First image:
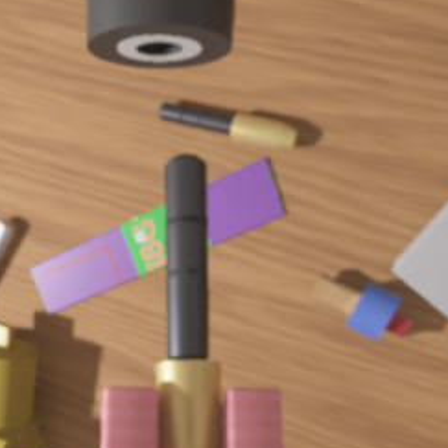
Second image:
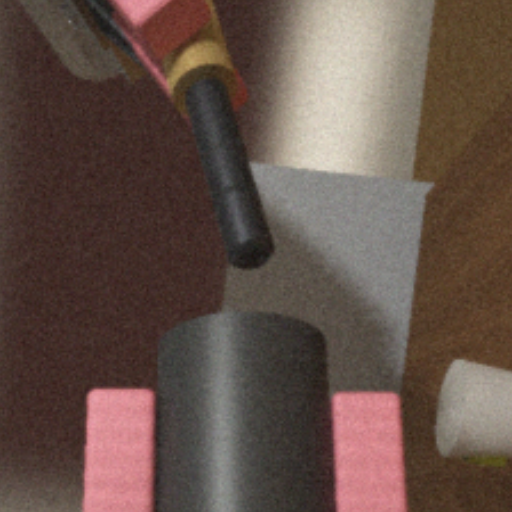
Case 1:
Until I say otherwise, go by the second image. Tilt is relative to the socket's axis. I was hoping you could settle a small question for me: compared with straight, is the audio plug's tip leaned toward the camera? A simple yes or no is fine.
Yes

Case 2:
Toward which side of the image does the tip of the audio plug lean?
Right

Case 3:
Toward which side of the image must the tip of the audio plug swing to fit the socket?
Left

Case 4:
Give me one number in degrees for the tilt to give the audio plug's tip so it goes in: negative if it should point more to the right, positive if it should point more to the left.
+13°

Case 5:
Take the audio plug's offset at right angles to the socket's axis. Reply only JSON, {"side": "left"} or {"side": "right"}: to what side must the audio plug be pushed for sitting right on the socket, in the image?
{"side": "left"}

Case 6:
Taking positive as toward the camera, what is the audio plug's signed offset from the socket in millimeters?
-4 mm

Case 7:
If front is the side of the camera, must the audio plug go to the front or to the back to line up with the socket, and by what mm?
To the front, 4 mm.
